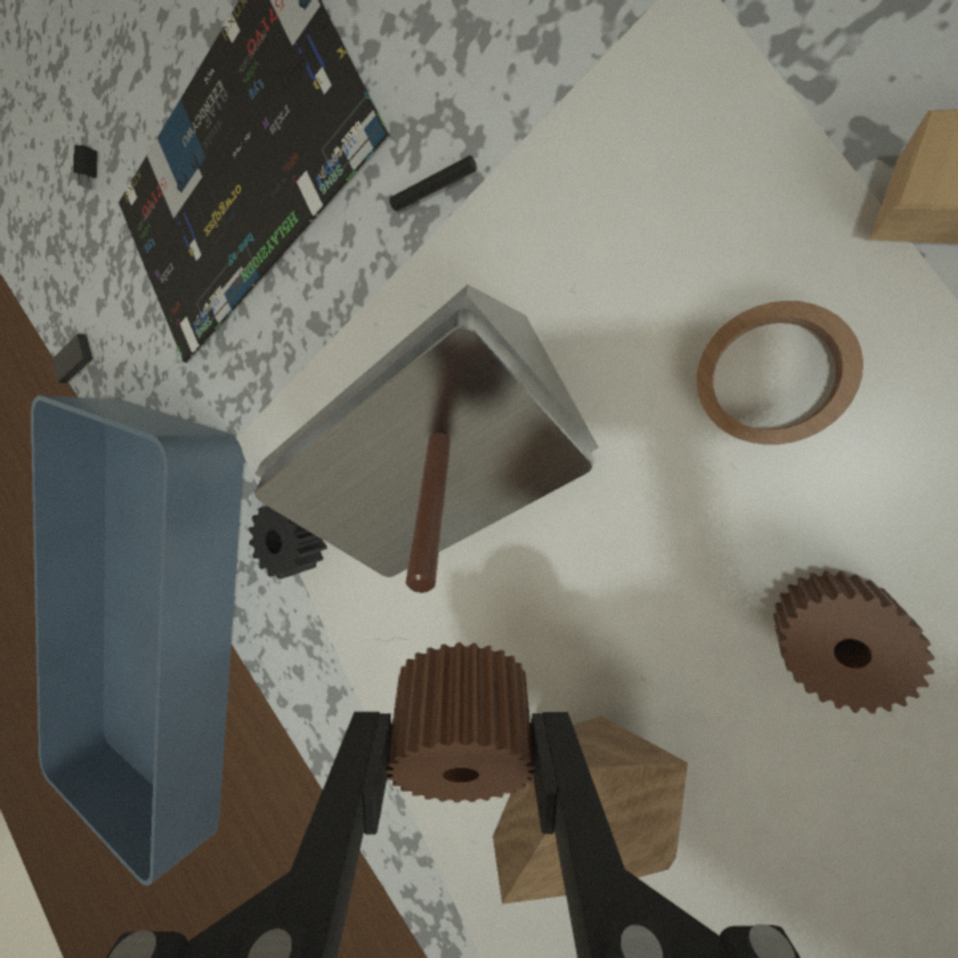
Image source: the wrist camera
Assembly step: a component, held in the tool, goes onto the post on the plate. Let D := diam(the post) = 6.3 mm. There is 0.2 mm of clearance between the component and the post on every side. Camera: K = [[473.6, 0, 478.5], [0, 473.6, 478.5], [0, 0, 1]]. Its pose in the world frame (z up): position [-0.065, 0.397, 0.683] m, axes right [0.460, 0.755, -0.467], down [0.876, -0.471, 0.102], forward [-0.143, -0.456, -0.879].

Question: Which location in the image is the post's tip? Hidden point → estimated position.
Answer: [420, 586]
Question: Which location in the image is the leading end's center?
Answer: [462, 679]
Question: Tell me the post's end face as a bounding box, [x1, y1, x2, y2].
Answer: [408, 579, 432, 593]
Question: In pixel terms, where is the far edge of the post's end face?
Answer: [420, 593]
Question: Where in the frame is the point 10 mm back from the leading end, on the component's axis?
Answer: [461, 726]
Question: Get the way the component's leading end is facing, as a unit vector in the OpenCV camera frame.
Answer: [-0.01, -0.61, 0.79]
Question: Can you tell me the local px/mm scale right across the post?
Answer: 4.9
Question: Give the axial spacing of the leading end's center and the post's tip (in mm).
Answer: 11
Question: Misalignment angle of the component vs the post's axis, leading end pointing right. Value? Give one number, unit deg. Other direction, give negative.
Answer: -1
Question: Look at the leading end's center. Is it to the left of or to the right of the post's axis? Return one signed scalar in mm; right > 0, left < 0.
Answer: +11
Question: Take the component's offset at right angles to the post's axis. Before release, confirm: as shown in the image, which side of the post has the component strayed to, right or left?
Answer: Right
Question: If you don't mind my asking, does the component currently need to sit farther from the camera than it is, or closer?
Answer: closer
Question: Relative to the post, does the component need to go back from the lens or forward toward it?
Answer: Forward toward the lens, 18 mm.
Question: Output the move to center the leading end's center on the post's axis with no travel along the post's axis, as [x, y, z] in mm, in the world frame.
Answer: [-14.1, 5.5, 13.8]
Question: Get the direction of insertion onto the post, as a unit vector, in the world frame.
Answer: [-0.70, 0.01, -0.72]
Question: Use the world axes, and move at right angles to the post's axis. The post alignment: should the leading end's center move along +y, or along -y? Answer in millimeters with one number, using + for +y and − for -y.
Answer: +5
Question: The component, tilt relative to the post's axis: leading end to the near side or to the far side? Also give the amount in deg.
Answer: 6 degrees to the far side
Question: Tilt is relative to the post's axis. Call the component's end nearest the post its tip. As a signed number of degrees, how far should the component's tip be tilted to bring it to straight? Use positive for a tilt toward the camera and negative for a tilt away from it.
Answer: +6°
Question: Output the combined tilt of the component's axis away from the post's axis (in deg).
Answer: 6
